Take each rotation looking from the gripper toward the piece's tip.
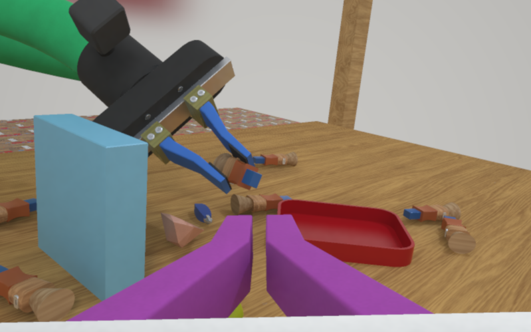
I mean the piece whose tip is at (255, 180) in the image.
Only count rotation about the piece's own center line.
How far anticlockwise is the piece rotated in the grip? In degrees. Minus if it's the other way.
-25.9
